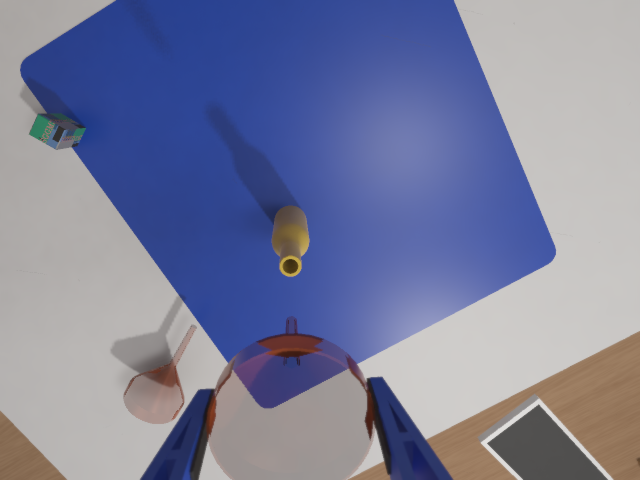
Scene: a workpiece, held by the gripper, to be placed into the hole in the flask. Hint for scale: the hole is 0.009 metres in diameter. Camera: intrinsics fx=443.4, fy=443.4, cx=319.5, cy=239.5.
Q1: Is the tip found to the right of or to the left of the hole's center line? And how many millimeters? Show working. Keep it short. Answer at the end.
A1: Tip at [291, 321], hole at [290, 266]
Gap along the axis ≈ 56.7 mm
Pushed straight in, it lands at [291, 276]
Its miss has a component of 1.0 px right
Scale that way ≈ 1.74 px/mm
Offset = 1.0 / 1.74 = 0.6 mm
=> 0.6 mm right

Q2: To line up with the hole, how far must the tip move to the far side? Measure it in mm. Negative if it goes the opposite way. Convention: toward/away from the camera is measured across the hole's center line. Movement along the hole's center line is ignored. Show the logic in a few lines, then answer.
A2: Tip at [291, 321], hole at [290, 266]
Gap along the axis ≈ 56.7 mm
Pushed straight in, it lands at [291, 276]
Its miss has a component of 9.7 px to the far side
Scale that way ≈ 1.63 px/mm
Offset = 9.7 / 1.63 = 6.0 mm
=> -6.0

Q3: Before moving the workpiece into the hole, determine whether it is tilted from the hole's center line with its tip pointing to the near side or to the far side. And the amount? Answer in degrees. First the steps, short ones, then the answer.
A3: If it were straight, the workpiece would be seen about 27° from end-on
It's seen about 22° from end-on
Its tail end leans 27 - 22 = 5° to the near side, so its tip points to the far side
=> 5 degrees to the far side
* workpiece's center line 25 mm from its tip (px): [291, 344]
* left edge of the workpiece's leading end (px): [286, 321]
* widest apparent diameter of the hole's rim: 16 px
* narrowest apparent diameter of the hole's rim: 15 px
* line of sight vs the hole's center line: 20 degrees
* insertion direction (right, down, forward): [-0.06, -0.28, 0.96]
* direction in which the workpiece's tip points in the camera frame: [-0.06, -0.20, 0.98]
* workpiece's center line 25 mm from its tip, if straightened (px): [291, 349]
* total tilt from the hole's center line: 5 degrees
